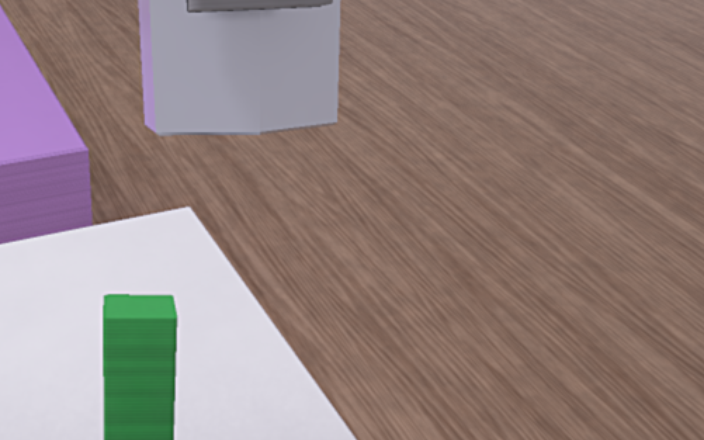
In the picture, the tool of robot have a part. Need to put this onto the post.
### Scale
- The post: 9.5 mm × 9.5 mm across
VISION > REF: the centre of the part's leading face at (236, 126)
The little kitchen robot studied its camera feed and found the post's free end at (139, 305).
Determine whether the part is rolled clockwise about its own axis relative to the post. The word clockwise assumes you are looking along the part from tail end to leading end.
yes
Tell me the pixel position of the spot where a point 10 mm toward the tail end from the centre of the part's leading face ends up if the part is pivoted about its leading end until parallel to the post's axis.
(242, 22)
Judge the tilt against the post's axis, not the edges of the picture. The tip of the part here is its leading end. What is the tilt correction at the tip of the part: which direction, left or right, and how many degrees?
Left, 4°
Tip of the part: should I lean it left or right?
Left.
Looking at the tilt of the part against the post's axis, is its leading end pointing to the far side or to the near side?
near side
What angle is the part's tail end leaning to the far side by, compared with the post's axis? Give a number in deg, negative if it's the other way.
2
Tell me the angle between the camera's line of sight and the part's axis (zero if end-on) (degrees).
85°
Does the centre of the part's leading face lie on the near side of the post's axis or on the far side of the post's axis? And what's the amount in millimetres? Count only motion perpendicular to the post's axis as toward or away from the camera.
near side, 12.7 mm
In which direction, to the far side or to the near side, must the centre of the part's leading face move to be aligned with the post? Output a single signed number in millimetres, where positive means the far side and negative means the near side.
12.7
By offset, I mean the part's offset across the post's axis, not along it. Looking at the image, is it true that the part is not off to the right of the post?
No
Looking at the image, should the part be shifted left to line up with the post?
Yes
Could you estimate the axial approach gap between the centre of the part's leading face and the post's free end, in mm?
24.7 mm
